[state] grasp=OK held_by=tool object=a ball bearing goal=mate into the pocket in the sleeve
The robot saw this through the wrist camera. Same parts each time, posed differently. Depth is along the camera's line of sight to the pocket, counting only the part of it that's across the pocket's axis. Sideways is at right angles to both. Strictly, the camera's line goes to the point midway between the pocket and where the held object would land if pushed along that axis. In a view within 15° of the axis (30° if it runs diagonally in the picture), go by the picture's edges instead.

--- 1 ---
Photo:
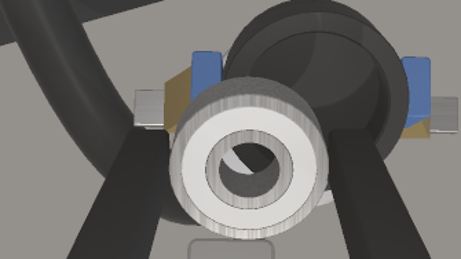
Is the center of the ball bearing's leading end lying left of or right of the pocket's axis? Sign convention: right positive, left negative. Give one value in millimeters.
-21.2
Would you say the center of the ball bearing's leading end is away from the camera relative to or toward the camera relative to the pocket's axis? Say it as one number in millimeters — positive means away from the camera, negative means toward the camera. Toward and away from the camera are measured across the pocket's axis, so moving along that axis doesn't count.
6.8
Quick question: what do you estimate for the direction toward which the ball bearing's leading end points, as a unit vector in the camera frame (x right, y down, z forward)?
[-0.04, -0.41, 0.91]
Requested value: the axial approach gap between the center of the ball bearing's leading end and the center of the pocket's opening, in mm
8.9

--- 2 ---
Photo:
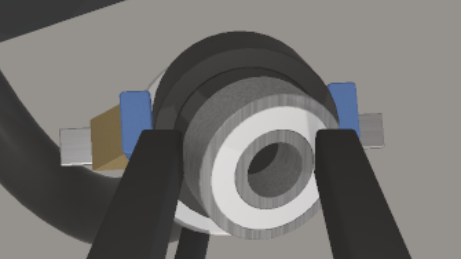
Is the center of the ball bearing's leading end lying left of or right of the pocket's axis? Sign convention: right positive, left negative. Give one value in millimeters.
0.3
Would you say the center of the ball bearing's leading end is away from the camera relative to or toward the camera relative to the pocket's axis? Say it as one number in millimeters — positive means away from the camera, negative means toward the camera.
-0.2
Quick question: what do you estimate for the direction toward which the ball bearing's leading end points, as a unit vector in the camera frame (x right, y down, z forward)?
[-0.41, -0.40, 0.82]
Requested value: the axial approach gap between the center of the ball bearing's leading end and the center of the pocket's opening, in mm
7.5

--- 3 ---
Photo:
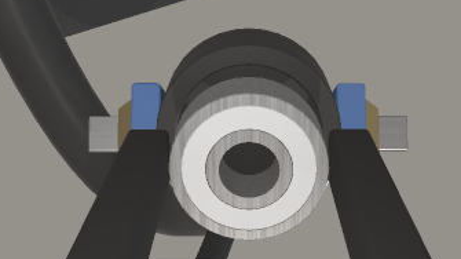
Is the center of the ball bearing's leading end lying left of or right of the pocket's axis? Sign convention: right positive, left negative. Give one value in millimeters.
0.0
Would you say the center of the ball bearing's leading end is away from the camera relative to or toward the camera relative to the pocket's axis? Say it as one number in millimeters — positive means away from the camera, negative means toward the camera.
0.0
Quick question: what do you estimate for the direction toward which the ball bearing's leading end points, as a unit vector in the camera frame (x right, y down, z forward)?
[-0.02, -0.39, 0.92]
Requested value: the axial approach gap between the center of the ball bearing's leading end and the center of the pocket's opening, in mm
10.8

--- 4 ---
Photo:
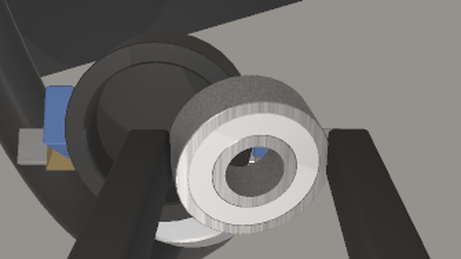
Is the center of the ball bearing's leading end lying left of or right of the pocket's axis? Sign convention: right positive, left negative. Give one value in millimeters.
24.5
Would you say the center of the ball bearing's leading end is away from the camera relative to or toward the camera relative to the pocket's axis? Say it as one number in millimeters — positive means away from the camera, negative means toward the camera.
-7.0
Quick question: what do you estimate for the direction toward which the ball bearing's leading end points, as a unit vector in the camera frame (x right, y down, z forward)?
[-0.24, -0.55, 0.80]
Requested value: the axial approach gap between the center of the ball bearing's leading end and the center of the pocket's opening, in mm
8.8

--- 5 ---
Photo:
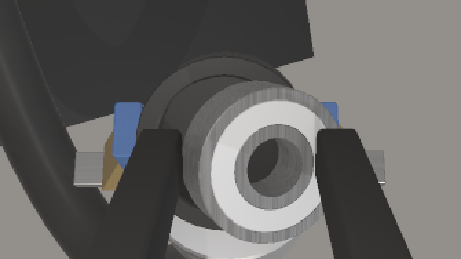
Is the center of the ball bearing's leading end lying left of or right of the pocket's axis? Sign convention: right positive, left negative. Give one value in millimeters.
8.8
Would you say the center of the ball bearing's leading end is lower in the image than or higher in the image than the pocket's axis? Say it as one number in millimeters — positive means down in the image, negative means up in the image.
-1.1
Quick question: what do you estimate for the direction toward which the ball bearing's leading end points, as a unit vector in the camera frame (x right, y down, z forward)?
[-0.41, -0.22, 0.88]
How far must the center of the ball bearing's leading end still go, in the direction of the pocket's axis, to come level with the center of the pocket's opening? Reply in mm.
Unclear from nearly end-on: roughly 9 to 31 mm. A side view would help.

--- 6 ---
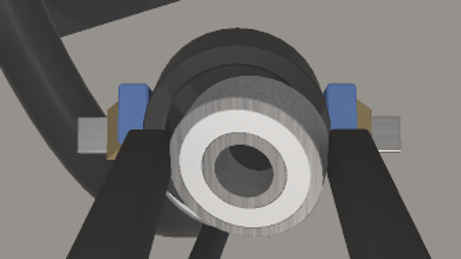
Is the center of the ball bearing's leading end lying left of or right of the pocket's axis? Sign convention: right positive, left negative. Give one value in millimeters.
5.5
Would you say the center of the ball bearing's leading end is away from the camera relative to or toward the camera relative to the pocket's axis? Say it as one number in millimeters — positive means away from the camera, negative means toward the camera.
-0.4
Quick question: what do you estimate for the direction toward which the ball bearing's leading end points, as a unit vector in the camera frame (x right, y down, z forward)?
[0.20, -0.48, 0.85]
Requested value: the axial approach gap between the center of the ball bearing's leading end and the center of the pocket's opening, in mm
7.6

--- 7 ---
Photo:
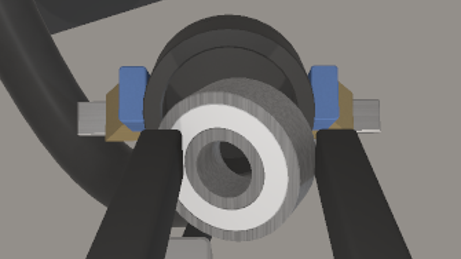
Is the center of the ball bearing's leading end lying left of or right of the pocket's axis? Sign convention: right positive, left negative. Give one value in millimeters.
4.7
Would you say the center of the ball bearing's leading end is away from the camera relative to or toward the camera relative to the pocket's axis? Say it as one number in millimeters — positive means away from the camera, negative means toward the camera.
1.7
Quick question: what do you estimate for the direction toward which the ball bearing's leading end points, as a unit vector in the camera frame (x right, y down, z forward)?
[0.36, -0.35, 0.87]
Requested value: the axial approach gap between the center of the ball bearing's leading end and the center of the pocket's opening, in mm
28.4

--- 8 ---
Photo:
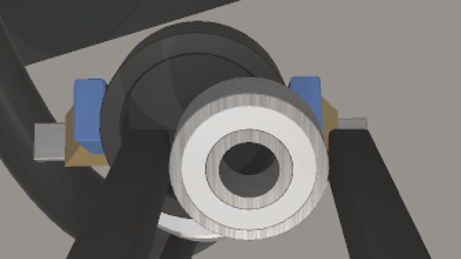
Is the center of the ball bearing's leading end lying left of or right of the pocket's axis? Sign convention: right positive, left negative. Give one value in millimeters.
14.5
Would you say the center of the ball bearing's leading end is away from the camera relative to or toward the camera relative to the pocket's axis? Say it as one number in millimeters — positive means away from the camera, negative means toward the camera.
5.6
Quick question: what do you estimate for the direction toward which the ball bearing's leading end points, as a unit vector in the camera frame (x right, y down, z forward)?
[-0.02, -0.39, 0.92]
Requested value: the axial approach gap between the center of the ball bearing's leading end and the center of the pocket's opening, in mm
2.1
